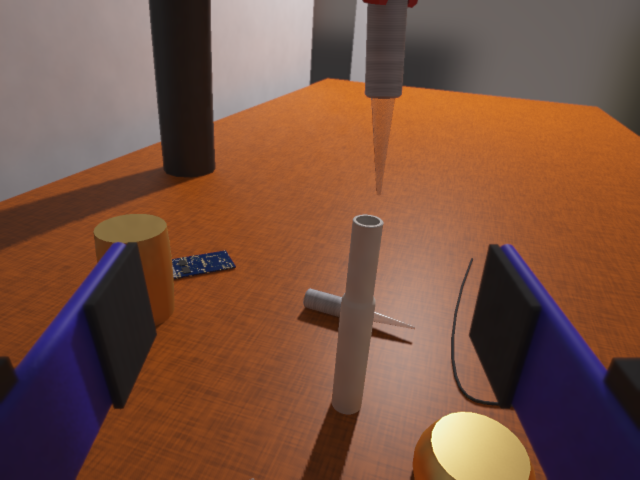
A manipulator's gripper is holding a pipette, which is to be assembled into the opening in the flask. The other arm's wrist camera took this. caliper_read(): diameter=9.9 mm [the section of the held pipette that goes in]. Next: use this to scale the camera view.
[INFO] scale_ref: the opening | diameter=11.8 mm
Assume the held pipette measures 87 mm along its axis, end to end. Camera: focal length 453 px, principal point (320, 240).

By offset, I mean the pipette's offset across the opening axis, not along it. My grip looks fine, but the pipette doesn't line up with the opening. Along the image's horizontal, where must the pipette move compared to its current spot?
To the left of it.
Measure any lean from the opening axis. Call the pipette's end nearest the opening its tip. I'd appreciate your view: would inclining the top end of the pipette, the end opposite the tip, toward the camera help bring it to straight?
Yes
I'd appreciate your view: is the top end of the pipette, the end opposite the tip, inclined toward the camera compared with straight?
No
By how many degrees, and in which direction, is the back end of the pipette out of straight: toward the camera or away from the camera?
3°, away from the camera
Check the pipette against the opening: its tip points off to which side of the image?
Right
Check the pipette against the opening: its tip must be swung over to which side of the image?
Left
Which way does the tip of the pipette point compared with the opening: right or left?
Right
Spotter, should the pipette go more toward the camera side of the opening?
No
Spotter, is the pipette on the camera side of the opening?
Yes
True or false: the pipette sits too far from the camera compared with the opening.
False
